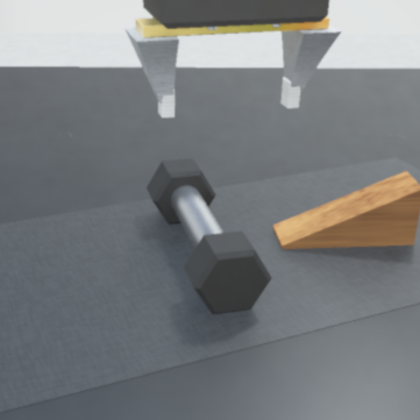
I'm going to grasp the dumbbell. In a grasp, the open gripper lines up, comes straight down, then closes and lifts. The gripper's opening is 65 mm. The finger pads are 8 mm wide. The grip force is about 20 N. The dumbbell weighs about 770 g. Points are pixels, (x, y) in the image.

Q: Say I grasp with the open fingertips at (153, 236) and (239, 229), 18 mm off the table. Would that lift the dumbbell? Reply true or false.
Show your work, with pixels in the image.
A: Way in: clear.
The fingers overlap it by 17 mm from their tips.
Width at the pads: 23 mm
Once gripped, the pads press on it head-on.
Weight: about 770 g
Center of mass: (201, 227), 1 mm horizontally from the middle of where it's gripped
The pads can hold that.
Answer: true
